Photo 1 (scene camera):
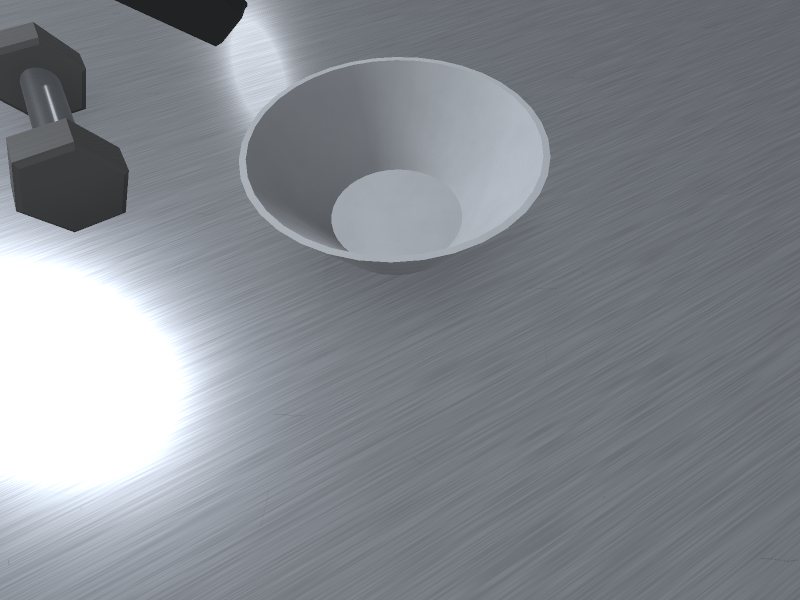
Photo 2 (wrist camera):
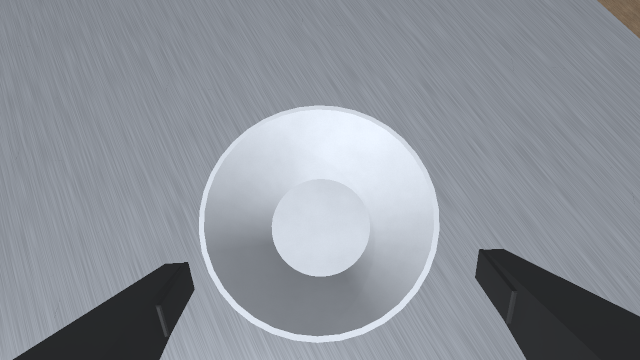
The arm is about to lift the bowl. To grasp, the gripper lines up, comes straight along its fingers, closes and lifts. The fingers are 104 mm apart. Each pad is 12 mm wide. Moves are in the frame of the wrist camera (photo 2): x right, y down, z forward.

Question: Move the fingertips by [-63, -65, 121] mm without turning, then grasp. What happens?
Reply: It slips out of the fingers as they lift.

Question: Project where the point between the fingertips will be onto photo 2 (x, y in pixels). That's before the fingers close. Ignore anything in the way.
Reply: [240, 135]

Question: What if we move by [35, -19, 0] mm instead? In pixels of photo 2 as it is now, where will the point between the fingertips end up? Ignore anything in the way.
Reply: [428, 216]

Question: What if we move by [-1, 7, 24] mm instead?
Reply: [328, 269]

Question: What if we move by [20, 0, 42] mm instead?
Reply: [370, 246]

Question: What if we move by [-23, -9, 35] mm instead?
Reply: [280, 230]
